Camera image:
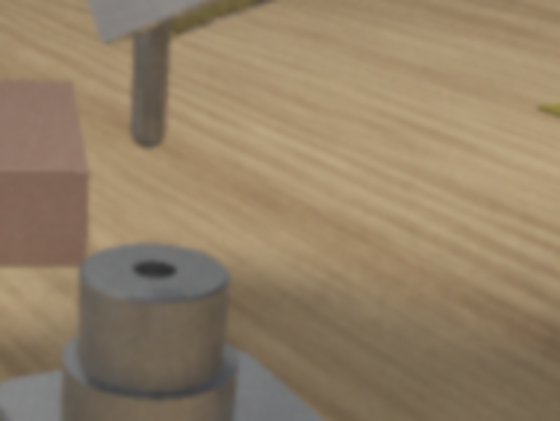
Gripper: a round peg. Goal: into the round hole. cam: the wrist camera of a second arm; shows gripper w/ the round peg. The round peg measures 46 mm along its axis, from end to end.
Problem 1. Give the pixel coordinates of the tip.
(147,147)
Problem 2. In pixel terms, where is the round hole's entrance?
(154,269)
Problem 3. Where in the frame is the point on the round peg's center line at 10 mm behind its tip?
(150,68)
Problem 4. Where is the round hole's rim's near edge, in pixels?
(154,278)
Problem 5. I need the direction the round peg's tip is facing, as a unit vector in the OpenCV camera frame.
[-0.04, 0.91, 0.42]
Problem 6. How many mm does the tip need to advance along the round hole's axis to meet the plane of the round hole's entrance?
14.9 mm
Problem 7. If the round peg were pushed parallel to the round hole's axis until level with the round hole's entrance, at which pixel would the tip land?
(142,258)
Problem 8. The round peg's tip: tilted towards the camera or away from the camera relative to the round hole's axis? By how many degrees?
0.1 degrees towards
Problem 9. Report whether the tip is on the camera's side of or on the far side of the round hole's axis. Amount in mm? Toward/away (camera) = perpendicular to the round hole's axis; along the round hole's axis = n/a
3.8 mm to the far side
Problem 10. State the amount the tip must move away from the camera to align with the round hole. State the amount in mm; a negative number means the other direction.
-3.8
